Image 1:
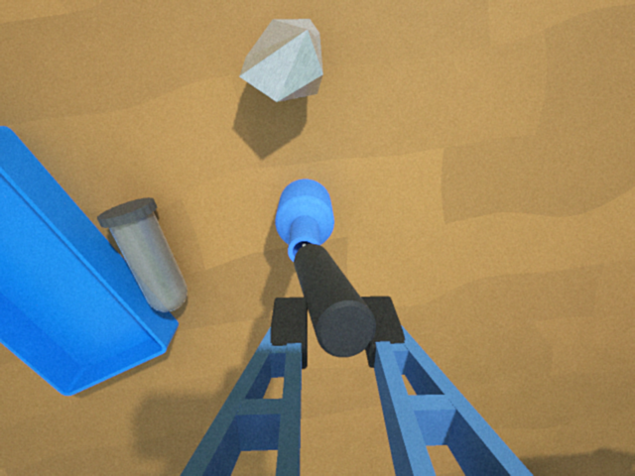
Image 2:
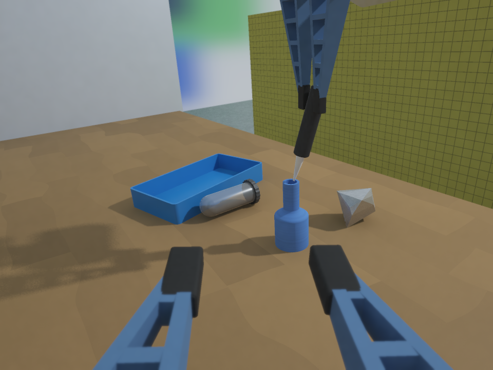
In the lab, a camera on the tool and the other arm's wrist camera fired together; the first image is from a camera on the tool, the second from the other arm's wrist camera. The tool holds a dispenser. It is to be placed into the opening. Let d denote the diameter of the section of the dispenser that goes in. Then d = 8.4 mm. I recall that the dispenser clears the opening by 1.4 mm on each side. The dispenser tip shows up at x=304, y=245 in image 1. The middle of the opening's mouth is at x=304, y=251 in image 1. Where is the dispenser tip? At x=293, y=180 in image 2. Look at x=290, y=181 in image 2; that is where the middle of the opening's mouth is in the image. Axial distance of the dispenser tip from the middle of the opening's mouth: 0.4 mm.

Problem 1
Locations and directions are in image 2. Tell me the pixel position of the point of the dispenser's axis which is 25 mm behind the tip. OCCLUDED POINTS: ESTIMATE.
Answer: x=300, y=156
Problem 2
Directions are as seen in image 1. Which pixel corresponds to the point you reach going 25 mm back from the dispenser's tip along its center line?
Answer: x=311, y=259
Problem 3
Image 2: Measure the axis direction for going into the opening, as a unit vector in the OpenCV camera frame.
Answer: [0.06, 0.92, 0.39]
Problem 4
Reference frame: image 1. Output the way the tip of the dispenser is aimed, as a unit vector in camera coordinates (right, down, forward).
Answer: [-0.17, -0.20, 0.97]
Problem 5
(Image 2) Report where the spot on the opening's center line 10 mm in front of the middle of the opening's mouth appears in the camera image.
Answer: x=290, y=171
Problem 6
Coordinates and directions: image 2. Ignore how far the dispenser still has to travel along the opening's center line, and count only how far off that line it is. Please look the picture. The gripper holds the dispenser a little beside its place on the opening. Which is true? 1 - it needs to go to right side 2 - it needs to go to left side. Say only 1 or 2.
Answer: 2
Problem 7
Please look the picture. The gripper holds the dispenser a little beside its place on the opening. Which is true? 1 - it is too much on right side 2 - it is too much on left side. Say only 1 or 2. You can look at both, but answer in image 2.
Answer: 1
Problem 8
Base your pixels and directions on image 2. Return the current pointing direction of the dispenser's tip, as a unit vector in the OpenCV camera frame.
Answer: [-0.19, 0.89, 0.41]
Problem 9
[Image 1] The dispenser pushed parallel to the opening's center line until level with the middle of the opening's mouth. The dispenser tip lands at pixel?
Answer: x=304, y=245
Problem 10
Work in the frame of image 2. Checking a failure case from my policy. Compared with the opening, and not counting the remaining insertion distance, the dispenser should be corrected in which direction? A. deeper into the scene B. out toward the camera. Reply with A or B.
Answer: B
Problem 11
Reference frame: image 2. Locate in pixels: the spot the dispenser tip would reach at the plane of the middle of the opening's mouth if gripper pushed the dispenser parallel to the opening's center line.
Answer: x=293, y=181
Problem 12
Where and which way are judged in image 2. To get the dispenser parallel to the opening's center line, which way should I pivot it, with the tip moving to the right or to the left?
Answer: Right
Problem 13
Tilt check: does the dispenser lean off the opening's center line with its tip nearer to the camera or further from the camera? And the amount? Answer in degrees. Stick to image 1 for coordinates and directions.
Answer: 13° further
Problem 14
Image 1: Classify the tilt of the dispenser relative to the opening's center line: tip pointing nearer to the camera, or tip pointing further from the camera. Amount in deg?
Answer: 13° further
